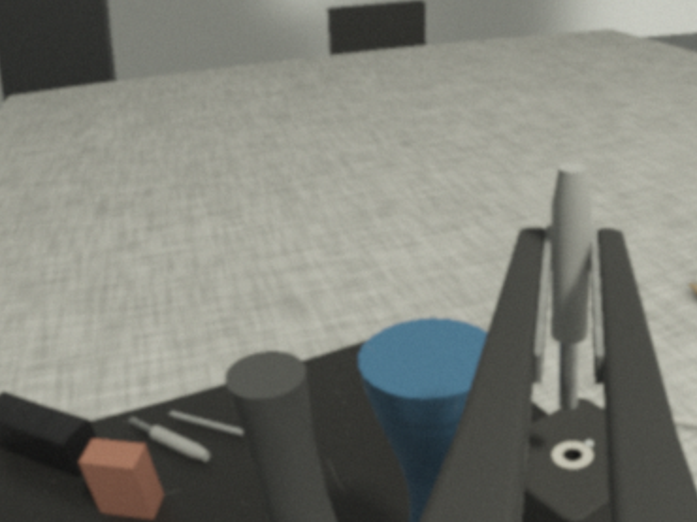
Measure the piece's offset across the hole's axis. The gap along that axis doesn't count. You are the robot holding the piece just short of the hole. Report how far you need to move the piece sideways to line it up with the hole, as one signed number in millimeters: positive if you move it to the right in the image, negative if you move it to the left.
+1.3 mm

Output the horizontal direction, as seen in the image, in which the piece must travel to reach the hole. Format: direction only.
right
